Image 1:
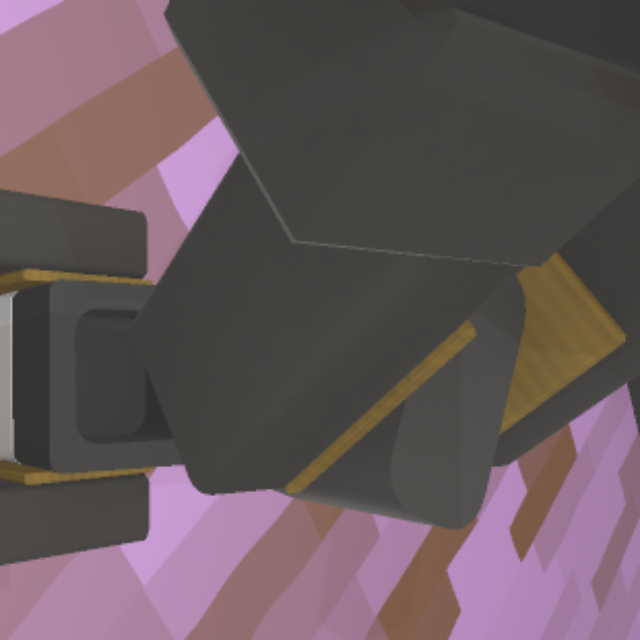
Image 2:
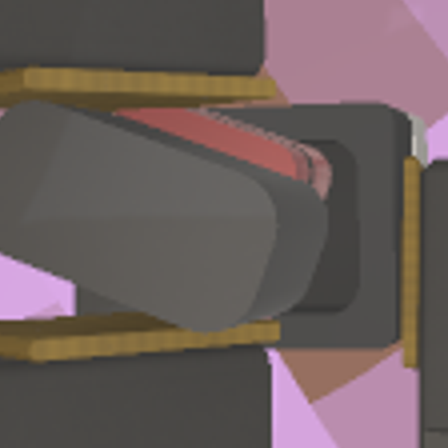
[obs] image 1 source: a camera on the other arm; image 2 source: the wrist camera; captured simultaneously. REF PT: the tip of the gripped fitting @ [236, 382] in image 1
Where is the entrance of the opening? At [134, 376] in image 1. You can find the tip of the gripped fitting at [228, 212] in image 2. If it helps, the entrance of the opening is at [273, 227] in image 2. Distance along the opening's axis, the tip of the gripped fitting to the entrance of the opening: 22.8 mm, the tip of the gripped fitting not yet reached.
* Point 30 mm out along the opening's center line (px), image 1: [259, 375]
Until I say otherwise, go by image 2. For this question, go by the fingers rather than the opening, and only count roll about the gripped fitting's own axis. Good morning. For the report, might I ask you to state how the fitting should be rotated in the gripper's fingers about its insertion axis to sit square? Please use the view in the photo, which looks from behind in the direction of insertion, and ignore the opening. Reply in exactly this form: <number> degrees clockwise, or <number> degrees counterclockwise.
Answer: 21 degrees counterclockwise
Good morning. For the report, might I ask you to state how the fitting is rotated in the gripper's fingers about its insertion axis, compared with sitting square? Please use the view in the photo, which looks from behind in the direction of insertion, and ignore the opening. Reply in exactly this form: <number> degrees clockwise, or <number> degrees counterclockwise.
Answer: 21 degrees clockwise
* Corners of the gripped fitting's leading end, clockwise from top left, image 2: [180, 105], [335, 160], [277, 321], [126, 261]
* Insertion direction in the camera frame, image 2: [0.30, -0.04, 0.95]
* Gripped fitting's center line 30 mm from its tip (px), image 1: [429, 384]
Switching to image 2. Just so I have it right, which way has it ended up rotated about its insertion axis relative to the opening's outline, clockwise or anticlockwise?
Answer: Clockwise
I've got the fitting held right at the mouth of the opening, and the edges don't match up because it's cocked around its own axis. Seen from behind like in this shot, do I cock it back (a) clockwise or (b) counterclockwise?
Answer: b
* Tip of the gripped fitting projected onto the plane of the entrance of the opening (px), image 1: [145, 382]
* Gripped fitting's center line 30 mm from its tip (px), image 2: [132, 214]
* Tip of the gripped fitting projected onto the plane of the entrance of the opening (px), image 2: [280, 211]
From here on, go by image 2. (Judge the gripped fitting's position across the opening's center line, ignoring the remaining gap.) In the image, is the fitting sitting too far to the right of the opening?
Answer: Yes
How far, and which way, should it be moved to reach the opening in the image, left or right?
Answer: 0.9 mm left
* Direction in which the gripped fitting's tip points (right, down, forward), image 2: [0.30, -0.04, 0.95]
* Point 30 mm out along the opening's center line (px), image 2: [200, 232]
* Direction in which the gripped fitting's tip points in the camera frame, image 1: [-0.49, 0.01, 0.87]
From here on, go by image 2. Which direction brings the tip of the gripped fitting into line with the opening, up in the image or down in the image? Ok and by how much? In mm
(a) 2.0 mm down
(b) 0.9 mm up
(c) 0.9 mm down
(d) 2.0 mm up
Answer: a
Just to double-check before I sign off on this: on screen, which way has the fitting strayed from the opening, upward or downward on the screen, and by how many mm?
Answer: Upward, 2.0 mm
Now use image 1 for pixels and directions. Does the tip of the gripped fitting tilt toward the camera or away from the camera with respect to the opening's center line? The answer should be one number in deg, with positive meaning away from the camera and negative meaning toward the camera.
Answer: 0
